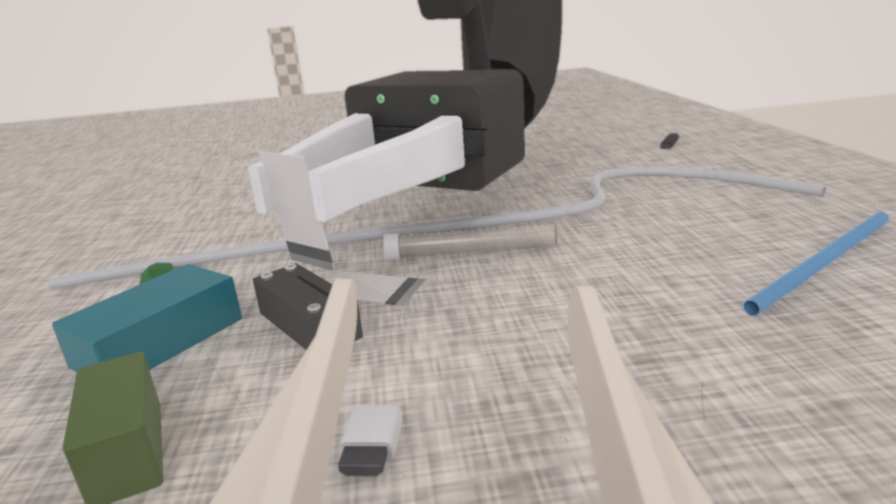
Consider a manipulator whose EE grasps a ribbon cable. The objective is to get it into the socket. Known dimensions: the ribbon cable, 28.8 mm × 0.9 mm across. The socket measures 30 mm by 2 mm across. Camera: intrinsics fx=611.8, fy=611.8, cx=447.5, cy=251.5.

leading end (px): (312, 264)
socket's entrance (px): (312, 285)
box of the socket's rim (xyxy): [295, 275, 330, 296]
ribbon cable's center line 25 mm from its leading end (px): (298, 214)
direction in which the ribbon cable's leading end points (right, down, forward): [0.16, 0.88, 0.45]
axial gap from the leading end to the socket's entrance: 11.3 mm
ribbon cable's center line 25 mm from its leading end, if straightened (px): (303, 212)
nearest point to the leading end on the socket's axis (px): (308, 262)
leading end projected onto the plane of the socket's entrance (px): (316, 287)

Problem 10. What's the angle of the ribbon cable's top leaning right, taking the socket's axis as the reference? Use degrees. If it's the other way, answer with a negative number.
-5

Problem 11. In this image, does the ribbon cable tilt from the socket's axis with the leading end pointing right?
yes

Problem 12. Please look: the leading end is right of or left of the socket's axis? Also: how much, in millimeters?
1.7 mm right

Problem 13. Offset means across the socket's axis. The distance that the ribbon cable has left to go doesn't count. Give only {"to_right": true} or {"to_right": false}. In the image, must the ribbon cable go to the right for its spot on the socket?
{"to_right": false}

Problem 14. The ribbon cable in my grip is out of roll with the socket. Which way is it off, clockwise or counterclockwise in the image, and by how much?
Counterclockwise, by 13°.

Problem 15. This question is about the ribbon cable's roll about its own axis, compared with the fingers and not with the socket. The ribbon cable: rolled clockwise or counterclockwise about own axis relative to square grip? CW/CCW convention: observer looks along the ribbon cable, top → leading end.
clockwise

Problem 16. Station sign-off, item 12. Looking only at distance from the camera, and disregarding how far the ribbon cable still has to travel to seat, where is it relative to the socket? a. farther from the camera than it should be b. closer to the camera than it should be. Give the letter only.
b
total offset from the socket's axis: 3.5 mm
